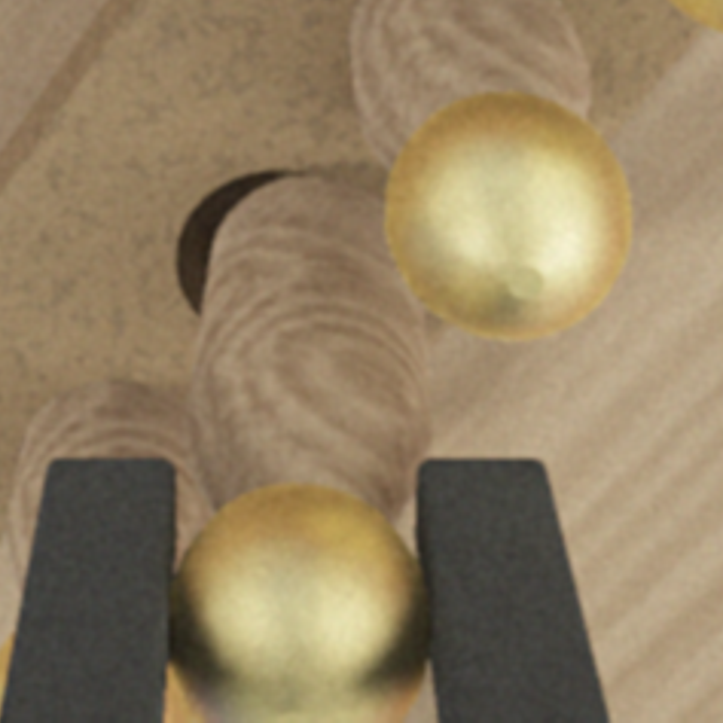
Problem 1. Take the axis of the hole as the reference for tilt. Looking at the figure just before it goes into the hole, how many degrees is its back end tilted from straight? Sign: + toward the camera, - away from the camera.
+2.5°

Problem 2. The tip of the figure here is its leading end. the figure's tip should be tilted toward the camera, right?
yes

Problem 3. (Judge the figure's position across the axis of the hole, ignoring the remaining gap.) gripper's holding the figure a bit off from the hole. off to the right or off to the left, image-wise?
to the right

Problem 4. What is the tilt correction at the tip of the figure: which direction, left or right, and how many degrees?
Left, 3.1°

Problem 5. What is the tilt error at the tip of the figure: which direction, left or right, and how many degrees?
Right, 3.1°
